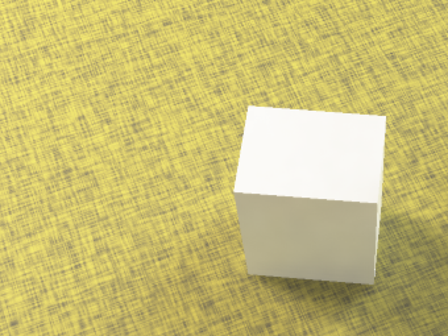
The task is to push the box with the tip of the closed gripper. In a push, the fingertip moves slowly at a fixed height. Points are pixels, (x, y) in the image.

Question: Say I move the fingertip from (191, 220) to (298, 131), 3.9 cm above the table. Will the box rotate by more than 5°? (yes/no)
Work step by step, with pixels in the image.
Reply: In the image, it goes mostly right.
The center of mass is at (313, 199).
The push's line passes above the center of mass.
Pushing right, above the center of mass, turns it clockwise.
Answer: yes
